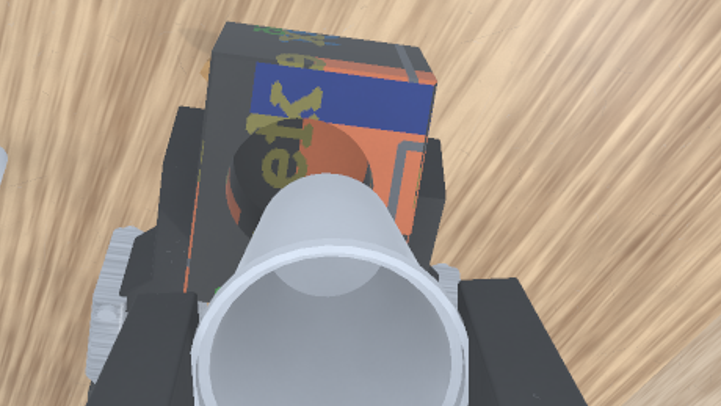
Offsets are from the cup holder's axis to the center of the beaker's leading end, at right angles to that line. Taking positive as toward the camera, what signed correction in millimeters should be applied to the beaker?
+2.1 mm
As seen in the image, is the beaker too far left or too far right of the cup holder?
Too far right
